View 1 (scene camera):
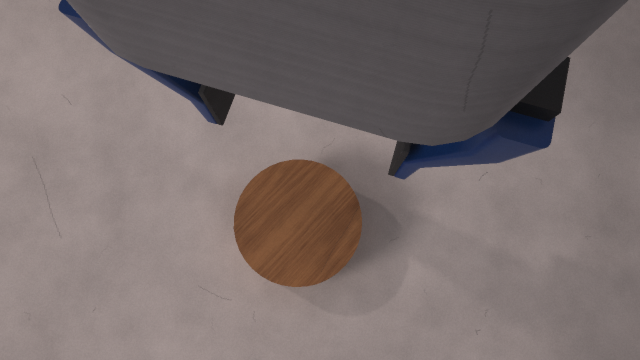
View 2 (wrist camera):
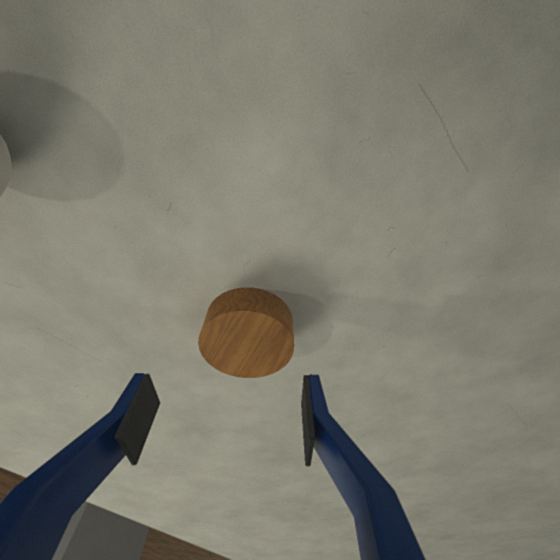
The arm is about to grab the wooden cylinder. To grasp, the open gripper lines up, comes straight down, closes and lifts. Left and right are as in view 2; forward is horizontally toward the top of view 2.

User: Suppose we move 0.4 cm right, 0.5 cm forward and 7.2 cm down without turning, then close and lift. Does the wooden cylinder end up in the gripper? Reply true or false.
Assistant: false
